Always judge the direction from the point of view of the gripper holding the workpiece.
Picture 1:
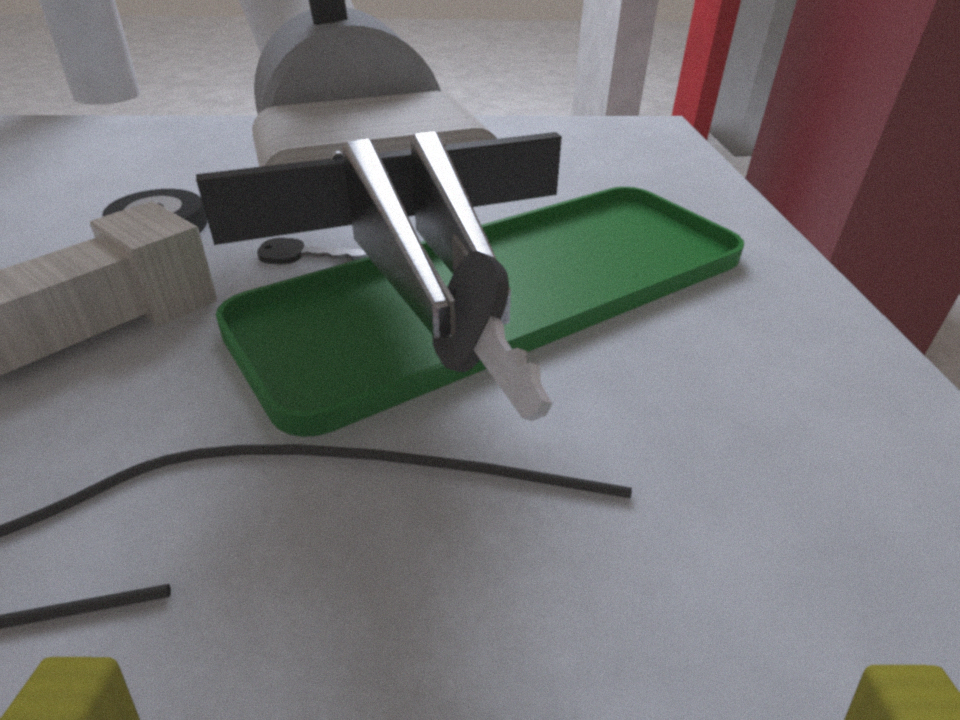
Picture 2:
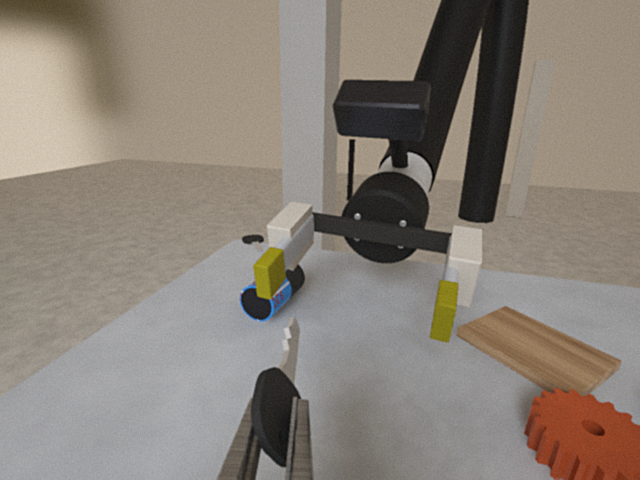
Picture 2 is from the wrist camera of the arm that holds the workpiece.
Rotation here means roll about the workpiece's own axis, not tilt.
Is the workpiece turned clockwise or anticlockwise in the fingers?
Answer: Anticlockwise

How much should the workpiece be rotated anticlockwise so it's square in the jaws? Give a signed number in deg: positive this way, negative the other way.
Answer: -30
